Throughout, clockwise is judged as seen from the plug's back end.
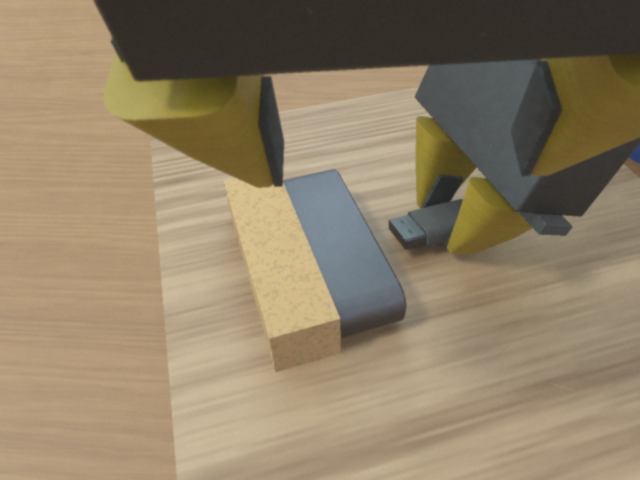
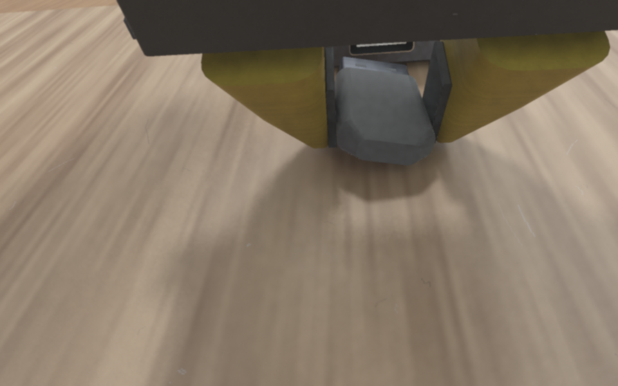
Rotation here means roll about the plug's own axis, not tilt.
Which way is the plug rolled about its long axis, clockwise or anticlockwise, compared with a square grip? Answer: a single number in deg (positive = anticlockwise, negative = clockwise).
-11
